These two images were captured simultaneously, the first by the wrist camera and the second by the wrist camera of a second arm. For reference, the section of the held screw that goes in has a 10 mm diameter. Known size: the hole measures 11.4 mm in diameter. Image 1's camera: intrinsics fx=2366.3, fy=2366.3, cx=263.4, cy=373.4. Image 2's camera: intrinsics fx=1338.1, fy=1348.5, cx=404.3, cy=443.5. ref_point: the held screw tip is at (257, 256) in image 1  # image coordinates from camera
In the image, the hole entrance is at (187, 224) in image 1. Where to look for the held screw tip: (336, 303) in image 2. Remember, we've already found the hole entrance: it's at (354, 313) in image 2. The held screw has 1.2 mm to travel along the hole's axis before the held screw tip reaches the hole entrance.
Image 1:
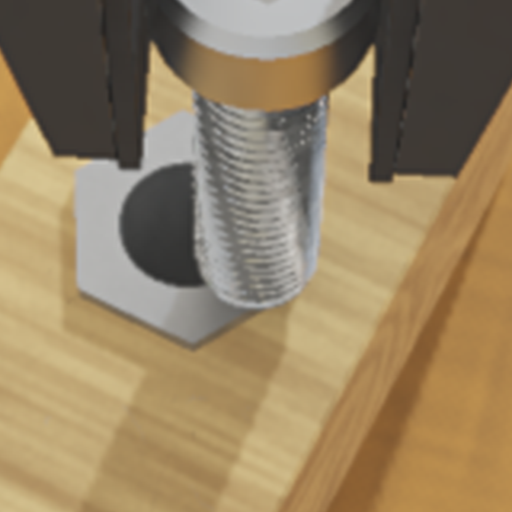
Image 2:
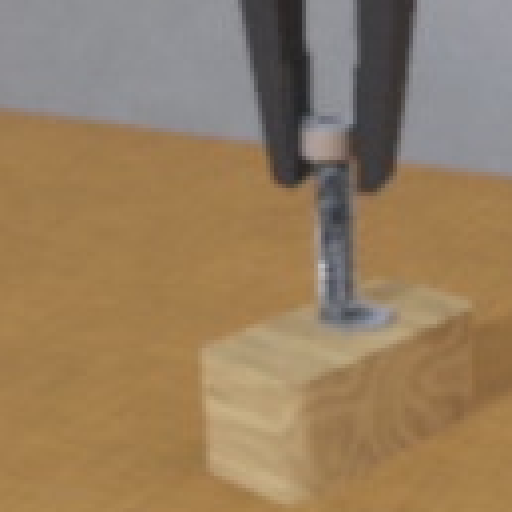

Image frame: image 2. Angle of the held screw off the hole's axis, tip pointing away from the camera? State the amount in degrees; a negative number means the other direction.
0.9
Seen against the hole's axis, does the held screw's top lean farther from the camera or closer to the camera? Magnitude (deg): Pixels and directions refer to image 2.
0.9° closer
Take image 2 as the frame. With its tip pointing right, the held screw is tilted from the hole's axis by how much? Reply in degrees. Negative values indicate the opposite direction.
0.1
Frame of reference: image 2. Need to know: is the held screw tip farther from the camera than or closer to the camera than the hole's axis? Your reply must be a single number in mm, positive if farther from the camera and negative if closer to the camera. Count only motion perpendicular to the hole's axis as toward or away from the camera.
4.8
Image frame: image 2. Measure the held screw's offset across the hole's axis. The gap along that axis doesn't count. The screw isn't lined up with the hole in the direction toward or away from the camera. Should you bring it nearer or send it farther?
Nearer
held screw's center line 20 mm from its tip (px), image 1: (259, 142)
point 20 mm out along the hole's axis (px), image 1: (183, 112)
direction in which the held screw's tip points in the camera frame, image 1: [-0.01, 0.37, 0.93]
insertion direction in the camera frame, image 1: [-0.01, 0.36, 0.93]
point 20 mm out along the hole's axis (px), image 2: (353, 237)
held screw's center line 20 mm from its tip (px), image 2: (334, 228)
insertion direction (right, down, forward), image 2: [0.00, 0.90, 0.44]
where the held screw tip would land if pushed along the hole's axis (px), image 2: (336, 307)
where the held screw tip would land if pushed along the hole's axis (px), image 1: (257, 262)
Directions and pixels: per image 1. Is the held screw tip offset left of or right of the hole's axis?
right
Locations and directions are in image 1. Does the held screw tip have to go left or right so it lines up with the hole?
left
